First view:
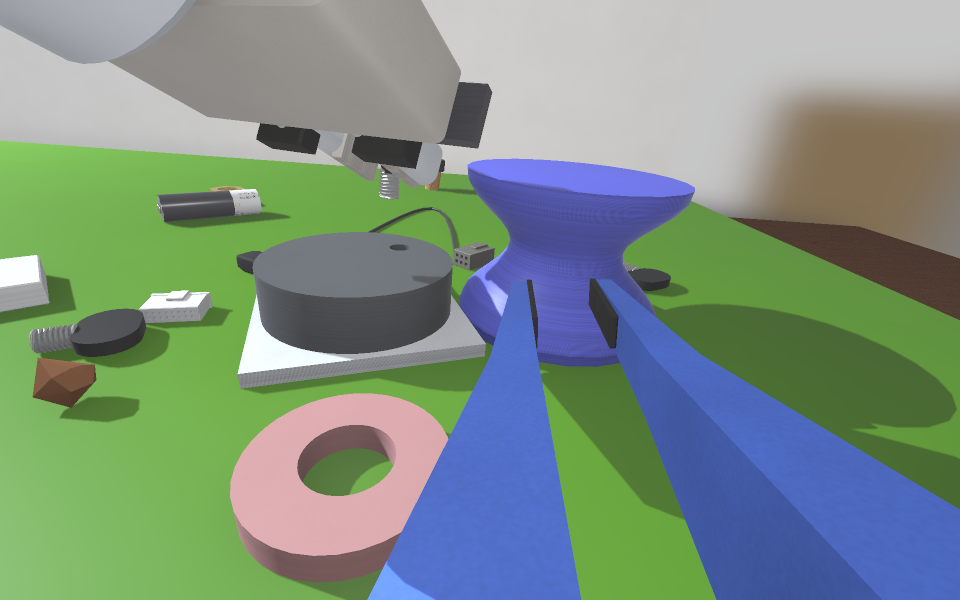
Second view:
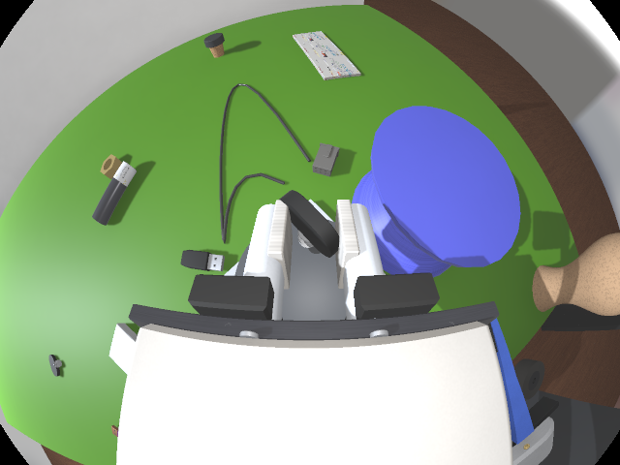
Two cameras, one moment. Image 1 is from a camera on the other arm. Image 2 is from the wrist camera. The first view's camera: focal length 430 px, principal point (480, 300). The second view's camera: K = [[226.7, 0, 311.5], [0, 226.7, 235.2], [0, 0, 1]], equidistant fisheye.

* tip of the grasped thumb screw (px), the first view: (389, 197)
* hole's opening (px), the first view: (399, 247)
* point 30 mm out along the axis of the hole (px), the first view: (399, 188)
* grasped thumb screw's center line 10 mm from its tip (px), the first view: (389, 176)
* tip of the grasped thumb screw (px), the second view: (307, 238)
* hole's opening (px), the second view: (316, 245)
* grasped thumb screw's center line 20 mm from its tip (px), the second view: (309, 226)
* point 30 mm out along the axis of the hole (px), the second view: (316, 231)
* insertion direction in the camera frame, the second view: [0.01, 0.27, 0.96]
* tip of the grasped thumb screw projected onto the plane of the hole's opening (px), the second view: (309, 249)
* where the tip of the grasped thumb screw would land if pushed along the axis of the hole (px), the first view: (389, 246)

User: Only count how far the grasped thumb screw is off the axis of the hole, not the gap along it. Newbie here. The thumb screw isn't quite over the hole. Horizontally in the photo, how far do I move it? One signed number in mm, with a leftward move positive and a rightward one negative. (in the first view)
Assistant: -5.0 mm

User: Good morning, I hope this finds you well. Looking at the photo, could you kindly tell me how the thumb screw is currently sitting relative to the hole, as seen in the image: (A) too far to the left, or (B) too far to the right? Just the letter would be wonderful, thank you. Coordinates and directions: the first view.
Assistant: A

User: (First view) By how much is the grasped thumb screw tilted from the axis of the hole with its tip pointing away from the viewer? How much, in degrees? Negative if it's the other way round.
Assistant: 2
